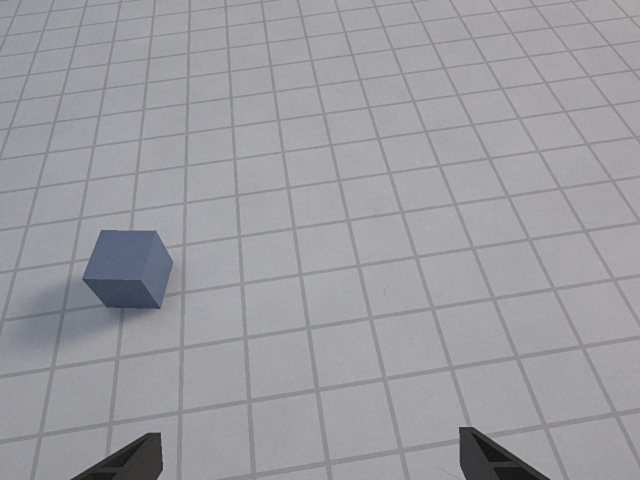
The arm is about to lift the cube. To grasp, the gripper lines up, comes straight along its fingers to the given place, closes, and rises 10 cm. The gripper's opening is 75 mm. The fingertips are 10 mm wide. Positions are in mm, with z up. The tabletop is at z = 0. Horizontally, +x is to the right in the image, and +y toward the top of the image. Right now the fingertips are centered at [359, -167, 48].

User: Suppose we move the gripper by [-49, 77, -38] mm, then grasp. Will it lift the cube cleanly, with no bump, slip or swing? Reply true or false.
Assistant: false
